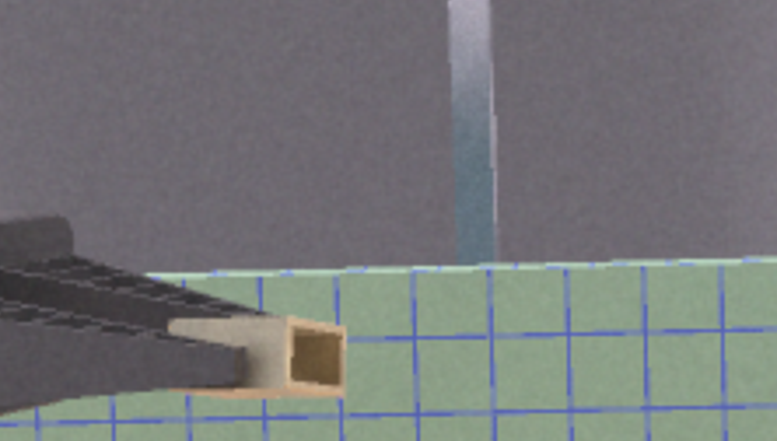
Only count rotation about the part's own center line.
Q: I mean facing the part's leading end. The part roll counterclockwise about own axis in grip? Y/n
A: no
